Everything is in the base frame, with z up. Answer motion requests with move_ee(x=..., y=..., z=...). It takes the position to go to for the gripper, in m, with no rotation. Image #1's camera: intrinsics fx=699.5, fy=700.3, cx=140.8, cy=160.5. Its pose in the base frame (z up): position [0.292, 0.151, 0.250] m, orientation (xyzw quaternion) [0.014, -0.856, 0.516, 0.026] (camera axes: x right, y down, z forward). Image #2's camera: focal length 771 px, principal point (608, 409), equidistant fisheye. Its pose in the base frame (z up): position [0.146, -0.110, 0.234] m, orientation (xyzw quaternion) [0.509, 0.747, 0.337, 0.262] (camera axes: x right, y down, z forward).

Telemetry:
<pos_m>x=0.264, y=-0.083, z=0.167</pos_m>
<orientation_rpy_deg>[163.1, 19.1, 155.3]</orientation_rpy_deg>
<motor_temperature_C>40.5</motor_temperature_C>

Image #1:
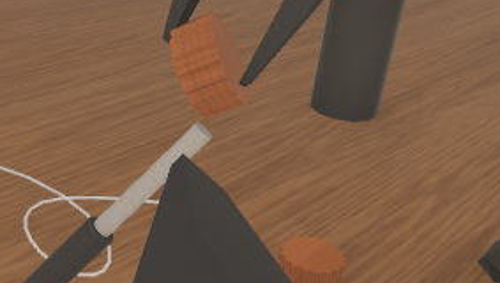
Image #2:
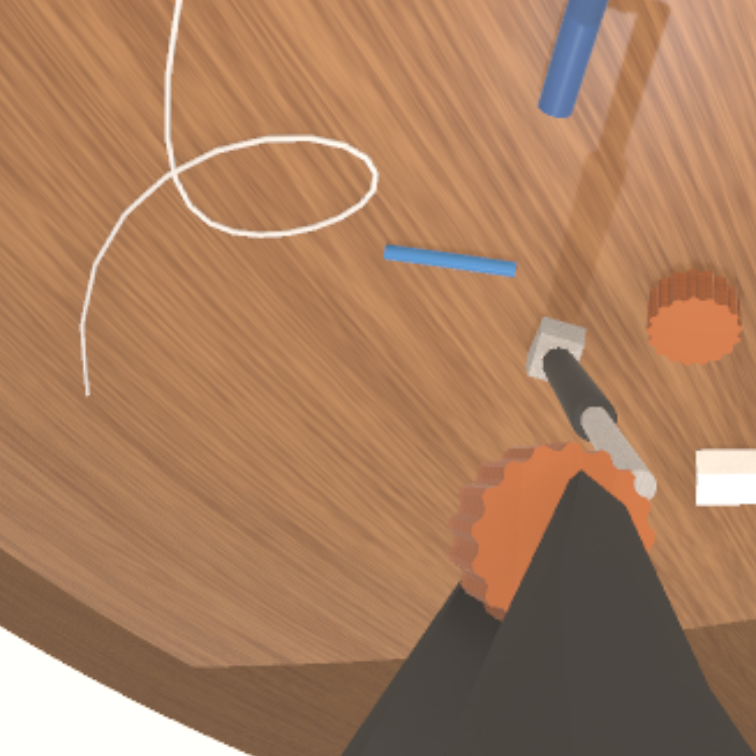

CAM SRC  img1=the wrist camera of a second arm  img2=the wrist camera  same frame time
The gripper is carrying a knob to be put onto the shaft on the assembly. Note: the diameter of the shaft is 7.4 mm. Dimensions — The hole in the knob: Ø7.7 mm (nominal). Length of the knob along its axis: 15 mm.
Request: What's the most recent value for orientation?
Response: [163.1, 19.1, 155.3]

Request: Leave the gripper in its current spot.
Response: move_ee(x=0.264, y=-0.083, z=0.167)
